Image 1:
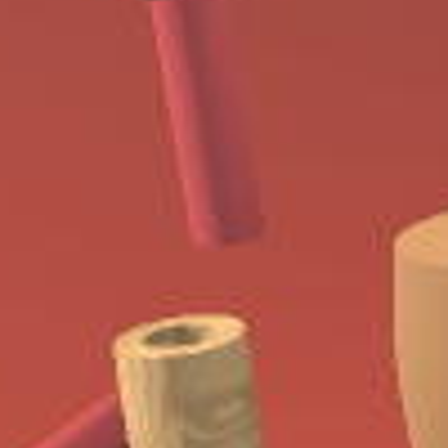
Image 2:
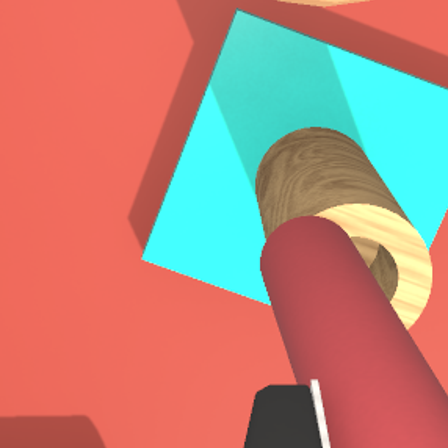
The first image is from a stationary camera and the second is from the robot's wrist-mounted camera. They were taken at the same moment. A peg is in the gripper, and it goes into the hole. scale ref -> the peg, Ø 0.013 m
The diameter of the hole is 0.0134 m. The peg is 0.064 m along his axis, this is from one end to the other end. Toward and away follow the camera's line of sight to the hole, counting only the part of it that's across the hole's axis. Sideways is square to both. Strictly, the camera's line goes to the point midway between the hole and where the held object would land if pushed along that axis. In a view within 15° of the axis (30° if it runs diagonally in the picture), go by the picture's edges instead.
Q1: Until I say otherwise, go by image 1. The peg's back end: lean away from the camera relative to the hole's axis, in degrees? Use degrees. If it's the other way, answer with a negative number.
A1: -2

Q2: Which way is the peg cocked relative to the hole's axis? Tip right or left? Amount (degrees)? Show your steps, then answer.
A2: Tip at [229, 235]
30 mm back along its center line: [200, 73]
If it were straight, that would be at [204, 70]
The difference has a component of 4.4 px left
At about 5.72 px/mm, that's 4.4 / 5.72 = 0.8 mm
Its back end leans asin(0.8 / 30) = 2° that way, so its tip points right
=> 2 deg right

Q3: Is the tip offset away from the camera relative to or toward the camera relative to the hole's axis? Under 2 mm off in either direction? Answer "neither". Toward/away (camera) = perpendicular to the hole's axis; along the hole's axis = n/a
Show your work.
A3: Image 1: tip at [229, 235], hole at [179, 335]
Image 2: tip at [307, 261], hole at [354, 279]
Let g be the gap along the axis, d the offset away from image 1's camera, and s the offset to the right in image 1
s ≈ 11.5 mm
In image 1 it looks 16.2 mm out along the axis: 0.96 g + 0.28 d = 16.2
In image 2 it looks -4.8 mm across the axis (right is positive): -1.0 d - 0.1 s = -4.8
Solving: g = 15.8 mm, d = 3.6 mm
=> Away

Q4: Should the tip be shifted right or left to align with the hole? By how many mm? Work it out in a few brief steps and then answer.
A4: Tip at [229, 235], hole at [179, 335]
Gap along the axis ≈ 15.8 mm
Pushed straight in, it lands at [242, 320]
Its miss has a component of 64.5 px right
Scale that way ≈ 5.63 px/mm
Offset = 64.5 / 5.63 = 11.5 mm
=> 11.5 mm left
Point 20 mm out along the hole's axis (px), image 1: [162, 227]
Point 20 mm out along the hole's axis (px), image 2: [375, 330]
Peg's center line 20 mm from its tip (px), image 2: [334, 318]
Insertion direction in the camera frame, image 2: [0.00, -0.25, 0.97]
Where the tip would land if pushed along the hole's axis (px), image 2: [296, 226]

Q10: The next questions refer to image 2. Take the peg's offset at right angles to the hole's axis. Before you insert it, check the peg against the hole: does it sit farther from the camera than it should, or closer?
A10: Closer

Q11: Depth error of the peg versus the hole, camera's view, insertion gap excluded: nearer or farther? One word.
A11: nearer

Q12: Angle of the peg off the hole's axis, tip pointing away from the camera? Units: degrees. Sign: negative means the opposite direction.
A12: -1

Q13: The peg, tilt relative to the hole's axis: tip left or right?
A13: Left

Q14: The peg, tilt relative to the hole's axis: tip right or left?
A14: Left
